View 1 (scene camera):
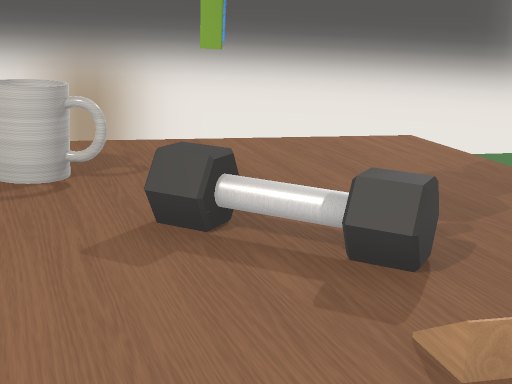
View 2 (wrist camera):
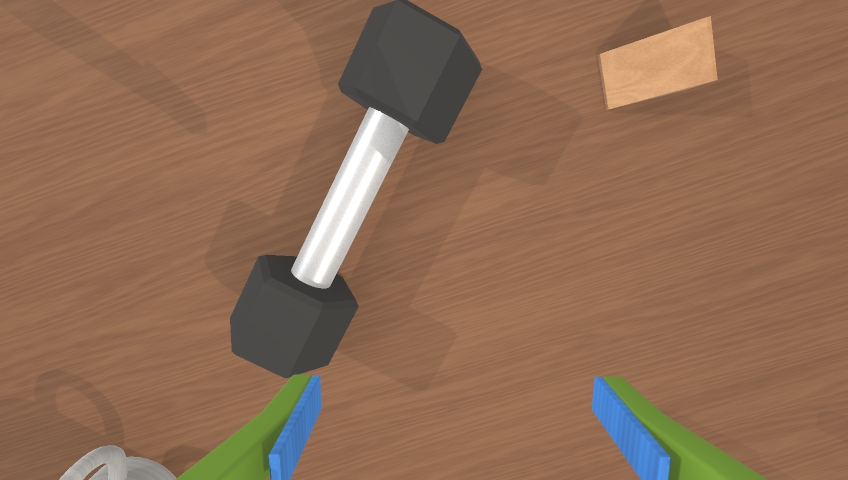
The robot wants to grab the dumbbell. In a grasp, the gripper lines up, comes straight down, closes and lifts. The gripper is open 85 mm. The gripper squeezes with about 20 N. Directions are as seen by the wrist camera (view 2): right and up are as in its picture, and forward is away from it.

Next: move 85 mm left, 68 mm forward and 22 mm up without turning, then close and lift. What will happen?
The fingers miss it, and close on air.

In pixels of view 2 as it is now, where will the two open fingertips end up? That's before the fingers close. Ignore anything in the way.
[184, 291] and [358, 292]

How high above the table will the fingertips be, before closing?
63 mm
